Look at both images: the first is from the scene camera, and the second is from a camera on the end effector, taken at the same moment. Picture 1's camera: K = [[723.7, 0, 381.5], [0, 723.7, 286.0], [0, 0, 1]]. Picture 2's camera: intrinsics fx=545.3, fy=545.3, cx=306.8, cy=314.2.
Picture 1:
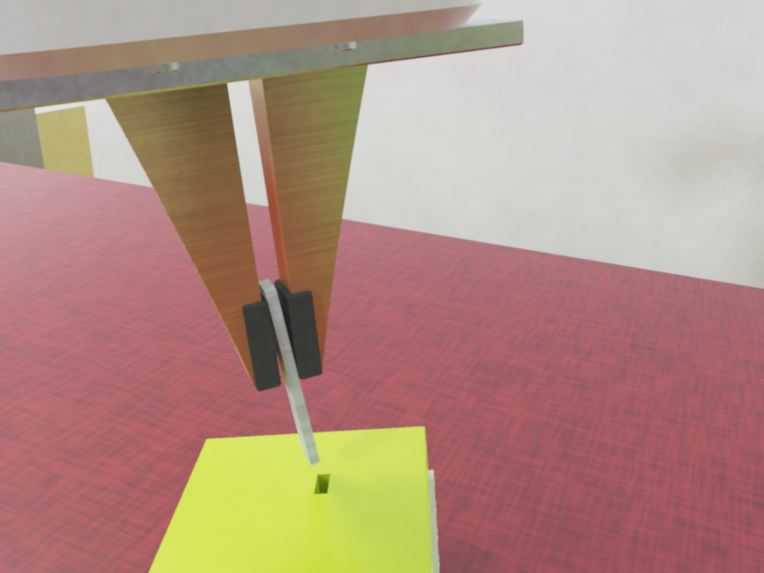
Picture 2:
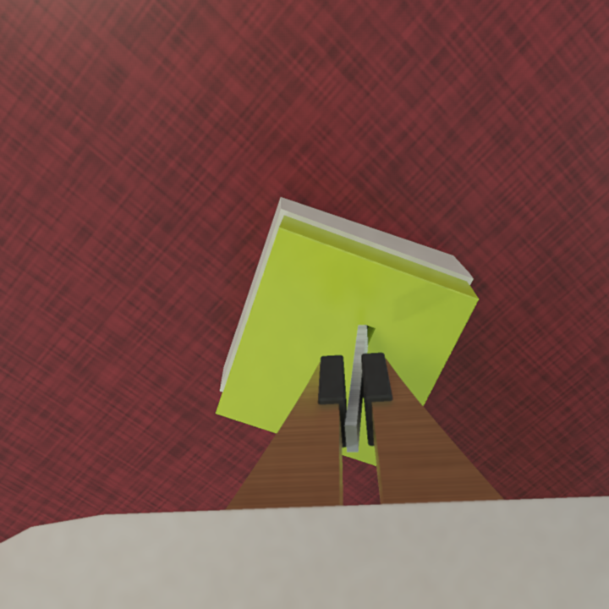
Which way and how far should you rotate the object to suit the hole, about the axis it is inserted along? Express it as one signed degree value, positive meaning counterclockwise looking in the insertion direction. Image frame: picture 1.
-25°
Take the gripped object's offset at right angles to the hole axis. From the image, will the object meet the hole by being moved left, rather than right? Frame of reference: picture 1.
No
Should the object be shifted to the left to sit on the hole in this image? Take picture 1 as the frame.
No
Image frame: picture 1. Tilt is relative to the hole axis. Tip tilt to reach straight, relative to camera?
3° toward the camera.
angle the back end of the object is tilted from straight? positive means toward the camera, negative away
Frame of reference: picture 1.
+3°
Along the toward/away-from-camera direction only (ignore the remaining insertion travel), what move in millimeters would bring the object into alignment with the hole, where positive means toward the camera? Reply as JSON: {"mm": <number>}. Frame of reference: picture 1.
{"mm": 3.4}
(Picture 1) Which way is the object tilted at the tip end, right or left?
Right
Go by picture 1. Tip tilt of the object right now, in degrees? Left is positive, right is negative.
-5°
